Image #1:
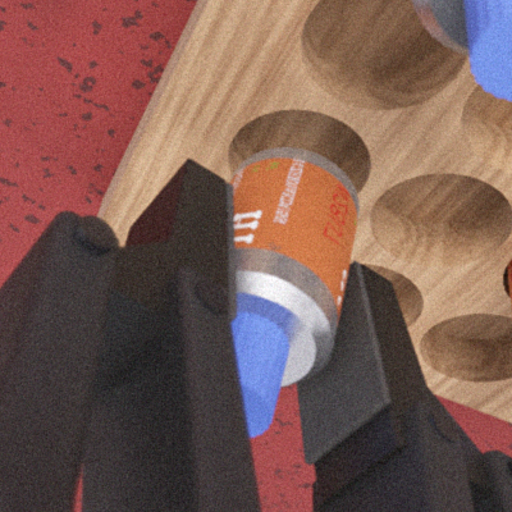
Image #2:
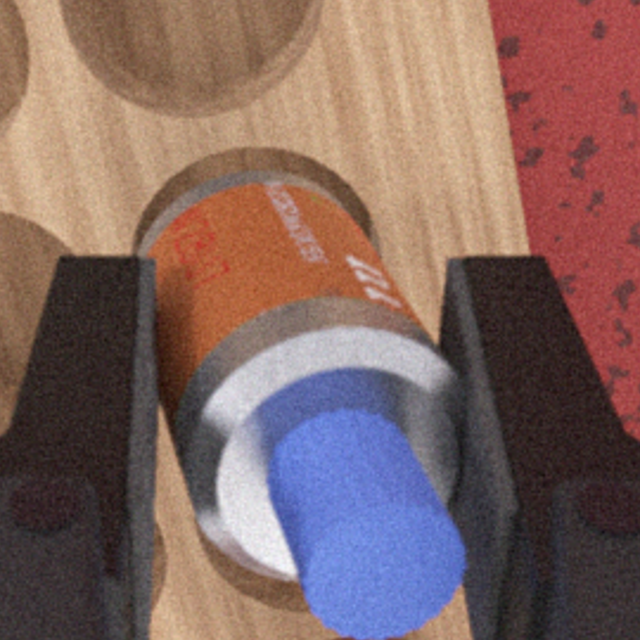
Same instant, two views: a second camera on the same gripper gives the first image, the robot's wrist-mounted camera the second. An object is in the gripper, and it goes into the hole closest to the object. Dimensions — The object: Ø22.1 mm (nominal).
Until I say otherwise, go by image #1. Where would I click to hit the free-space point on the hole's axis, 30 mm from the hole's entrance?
(281, 305)
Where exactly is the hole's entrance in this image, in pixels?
(298, 164)
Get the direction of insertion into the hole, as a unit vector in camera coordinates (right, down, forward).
[0.17, -0.72, 0.67]
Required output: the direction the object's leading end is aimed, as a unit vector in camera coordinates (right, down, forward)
[0.28, -0.59, 0.76]
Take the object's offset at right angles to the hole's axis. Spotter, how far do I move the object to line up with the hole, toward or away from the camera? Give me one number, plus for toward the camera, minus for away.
+2.0 mm
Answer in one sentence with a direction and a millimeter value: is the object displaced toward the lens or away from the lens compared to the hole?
It is displaced 2.0 mm away from the lens.
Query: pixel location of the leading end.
(294, 196)
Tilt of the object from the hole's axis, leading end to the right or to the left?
right
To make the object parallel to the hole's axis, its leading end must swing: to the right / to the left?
left
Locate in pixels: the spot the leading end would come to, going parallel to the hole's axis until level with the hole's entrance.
(297, 172)
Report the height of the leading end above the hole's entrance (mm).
5.8
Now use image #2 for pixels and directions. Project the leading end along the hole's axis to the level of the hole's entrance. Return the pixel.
(243, 250)
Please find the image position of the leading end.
(245, 272)
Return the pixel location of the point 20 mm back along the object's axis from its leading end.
(294, 377)
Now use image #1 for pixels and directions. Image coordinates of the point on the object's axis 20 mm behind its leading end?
(270, 273)
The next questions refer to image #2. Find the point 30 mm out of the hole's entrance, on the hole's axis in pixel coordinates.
(266, 406)
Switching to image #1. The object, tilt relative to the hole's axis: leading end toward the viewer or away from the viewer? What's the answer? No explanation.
away
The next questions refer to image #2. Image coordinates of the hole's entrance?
(255, 266)
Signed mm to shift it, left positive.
-1.0 mm
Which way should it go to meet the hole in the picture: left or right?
Right
